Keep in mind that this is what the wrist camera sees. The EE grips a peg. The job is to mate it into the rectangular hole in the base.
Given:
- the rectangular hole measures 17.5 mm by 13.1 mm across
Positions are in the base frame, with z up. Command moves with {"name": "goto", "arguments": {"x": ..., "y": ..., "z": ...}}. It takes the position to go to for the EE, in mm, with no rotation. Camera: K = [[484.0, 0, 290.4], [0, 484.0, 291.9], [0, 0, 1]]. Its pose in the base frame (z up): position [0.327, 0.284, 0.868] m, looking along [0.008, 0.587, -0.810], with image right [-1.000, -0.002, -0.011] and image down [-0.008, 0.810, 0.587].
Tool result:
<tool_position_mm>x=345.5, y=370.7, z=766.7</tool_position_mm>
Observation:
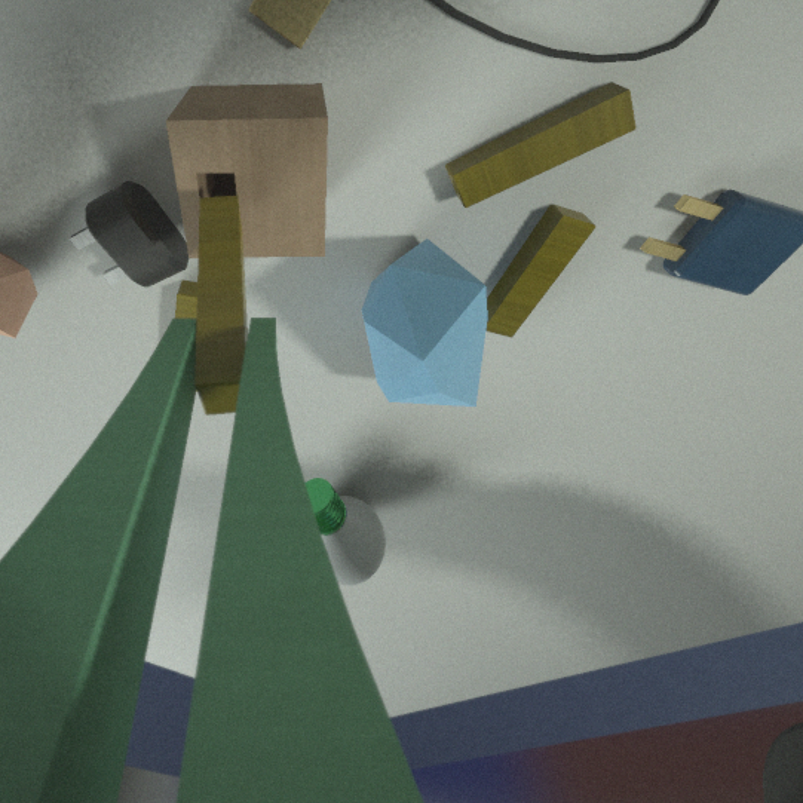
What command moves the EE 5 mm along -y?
{"name": "goto", "arguments": {"x": 345.5, "y": 365.7, "z": 766.7}}
